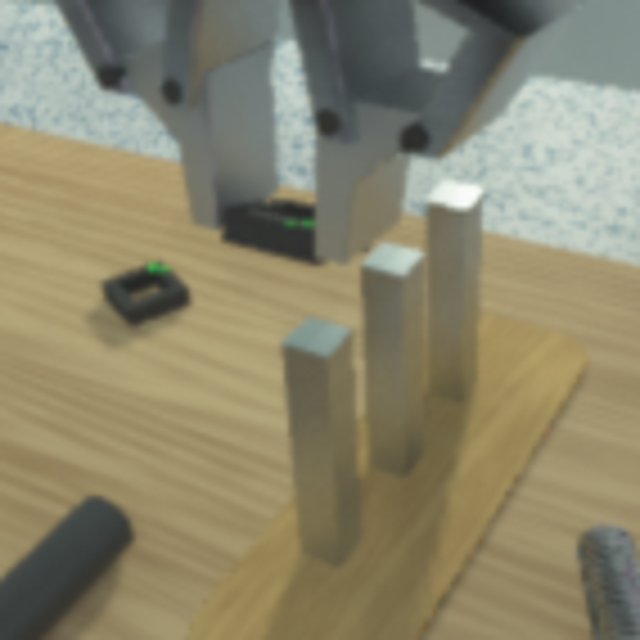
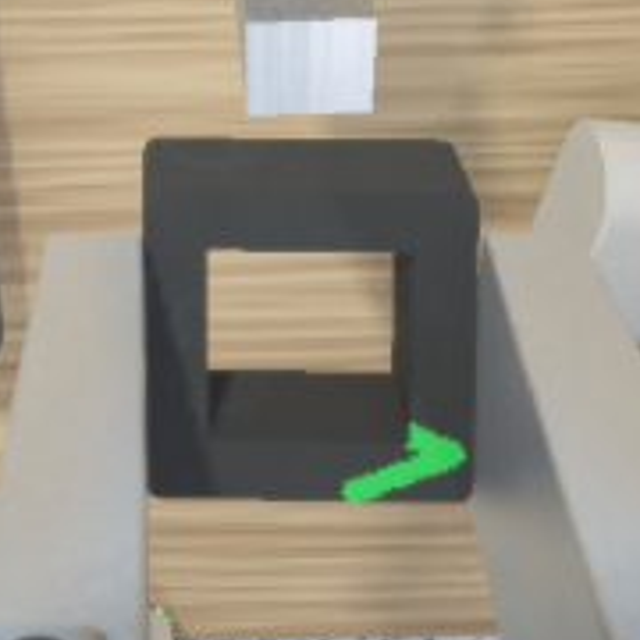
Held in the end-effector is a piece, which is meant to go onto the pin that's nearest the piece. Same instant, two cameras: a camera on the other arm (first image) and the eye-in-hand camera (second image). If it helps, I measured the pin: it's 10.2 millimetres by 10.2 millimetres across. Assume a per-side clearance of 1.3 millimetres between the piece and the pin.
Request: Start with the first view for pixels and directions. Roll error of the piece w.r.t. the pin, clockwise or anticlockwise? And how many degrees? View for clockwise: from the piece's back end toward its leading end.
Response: 1.9 degrees clockwise
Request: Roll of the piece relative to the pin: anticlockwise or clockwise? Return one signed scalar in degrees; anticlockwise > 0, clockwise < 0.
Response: -1.9
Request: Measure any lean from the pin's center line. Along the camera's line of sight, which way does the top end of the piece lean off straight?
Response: Away from the camera
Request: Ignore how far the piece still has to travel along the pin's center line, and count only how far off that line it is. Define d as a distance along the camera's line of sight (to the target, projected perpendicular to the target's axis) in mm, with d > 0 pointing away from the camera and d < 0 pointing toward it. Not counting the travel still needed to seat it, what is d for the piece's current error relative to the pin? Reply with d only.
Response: 2.1
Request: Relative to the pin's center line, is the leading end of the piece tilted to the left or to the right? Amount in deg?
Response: 10.3 degrees left
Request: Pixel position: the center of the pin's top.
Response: (317, 335)
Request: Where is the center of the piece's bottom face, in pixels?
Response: (297, 246)
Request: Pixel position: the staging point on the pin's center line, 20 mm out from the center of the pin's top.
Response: (311, 246)
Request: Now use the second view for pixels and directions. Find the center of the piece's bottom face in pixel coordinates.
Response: (297, 282)
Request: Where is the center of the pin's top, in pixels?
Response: (310, 68)
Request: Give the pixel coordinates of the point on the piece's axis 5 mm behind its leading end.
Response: (306, 331)
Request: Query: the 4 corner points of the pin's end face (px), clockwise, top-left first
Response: (247, 23), (376, 19), (371, 111), (247, 115)
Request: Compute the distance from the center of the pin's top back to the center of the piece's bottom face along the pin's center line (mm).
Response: 19.0
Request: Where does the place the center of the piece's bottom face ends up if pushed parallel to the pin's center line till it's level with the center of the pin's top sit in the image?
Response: (268, 66)
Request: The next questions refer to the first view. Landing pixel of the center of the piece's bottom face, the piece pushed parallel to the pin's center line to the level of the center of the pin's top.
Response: (303, 330)
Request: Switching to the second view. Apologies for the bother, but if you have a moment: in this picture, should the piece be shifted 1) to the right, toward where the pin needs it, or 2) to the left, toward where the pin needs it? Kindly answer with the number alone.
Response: 1
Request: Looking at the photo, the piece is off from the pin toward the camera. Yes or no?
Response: Yes
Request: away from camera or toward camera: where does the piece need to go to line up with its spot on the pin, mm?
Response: away from camera, 0.7 mm
